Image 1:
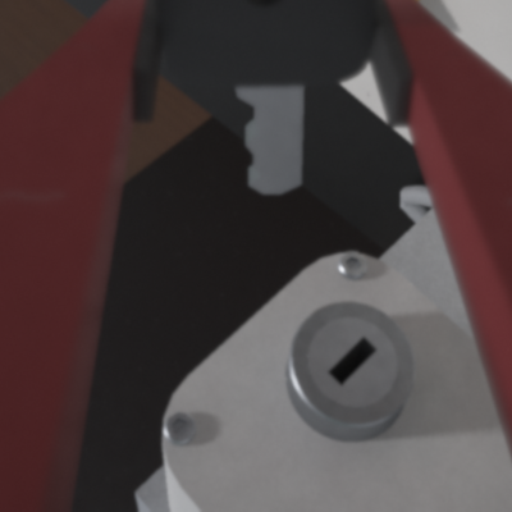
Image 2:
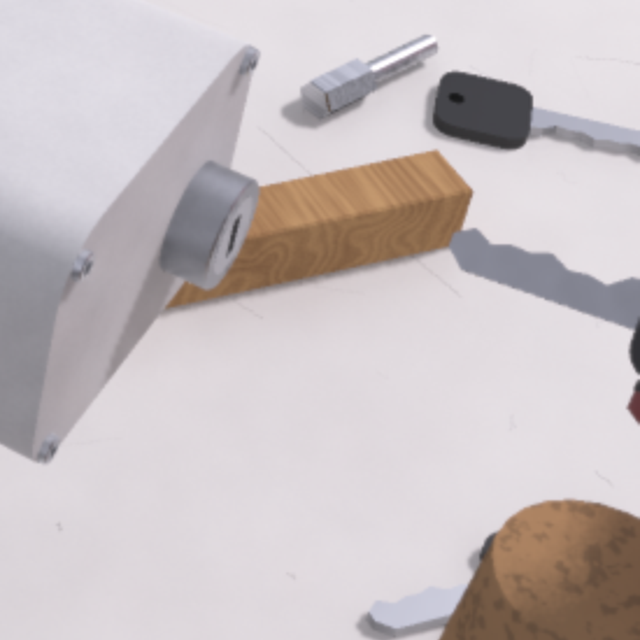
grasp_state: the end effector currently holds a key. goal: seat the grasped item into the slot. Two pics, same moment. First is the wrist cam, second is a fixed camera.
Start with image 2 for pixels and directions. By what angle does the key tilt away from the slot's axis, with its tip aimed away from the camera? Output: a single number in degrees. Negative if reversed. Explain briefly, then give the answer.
If it were straight, the key would be seen about 83° from end-on
It's seen about 79° from end-on
Its rear end leans 83 - 79 = 4° towards the camera, so its tip points away from the camera
So: +4
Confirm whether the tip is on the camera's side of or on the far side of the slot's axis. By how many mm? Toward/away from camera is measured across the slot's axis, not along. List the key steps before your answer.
Image 2: tip at (452,240), slot at (233,235)
Image 1: tip at (272,185), slot at (352,360)
Let g be the gap along the axis, d the offset away from image 2's camera, and s the offset downward in image 2
s ≈ -13.9 mm
In image 2 it looks 32.0 mm out along the axis: 0.98 g + 0.2 d = 32.0
In image 1 it looks 18.1 mm out along the axis: 0.36 g + 0.85 d + 0.39 s = 18.1
Solving: g = 29.6 mm, d = 15.2 mm
So: far side, 15.2 mm
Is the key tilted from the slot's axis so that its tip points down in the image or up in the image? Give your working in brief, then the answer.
Tip at (452,240)
20 mm back along its center line: (576,283)
If it were straight, that would be at (573,292)
The difference has a component of 9.5 px up in the image
At about 6.2 px/mm, that's 9.5 / 6.2 = 1.5 mm
Its rear end leans asin(1.5 / 20) = 4° that way, so its tip points down in the image
So: down
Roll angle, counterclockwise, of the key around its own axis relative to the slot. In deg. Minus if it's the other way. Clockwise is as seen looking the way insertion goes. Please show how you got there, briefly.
Across its tip, its midline runs from (450,247) to (455,233)
Matched to the slot, that would run from (451,246) to (453,234)
So it's rolled about 44° clockwise
So: -44
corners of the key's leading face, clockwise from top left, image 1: (263,177), (280,176), (280,193), (263,194)
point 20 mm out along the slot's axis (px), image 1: (370,311)
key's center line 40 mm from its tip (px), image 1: (266,28)
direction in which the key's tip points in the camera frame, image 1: [0.04, 0.57, 0.82]
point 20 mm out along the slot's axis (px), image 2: (348,287)
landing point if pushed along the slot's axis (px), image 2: (283,168)
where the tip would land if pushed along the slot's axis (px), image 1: (261,272)
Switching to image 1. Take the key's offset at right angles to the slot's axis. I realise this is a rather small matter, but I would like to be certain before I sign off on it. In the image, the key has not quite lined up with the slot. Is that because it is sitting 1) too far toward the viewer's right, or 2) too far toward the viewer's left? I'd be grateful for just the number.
2
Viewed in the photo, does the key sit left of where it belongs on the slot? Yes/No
Yes
